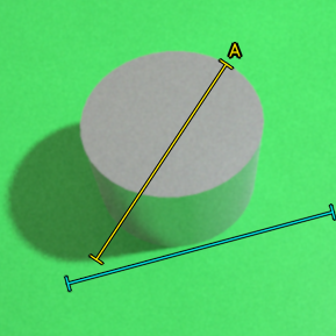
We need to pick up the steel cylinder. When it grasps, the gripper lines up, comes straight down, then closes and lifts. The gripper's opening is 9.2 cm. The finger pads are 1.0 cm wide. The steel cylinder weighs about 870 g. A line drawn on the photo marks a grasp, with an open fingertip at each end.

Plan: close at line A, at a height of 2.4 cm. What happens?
It's held firmly, and lifts cleanly.
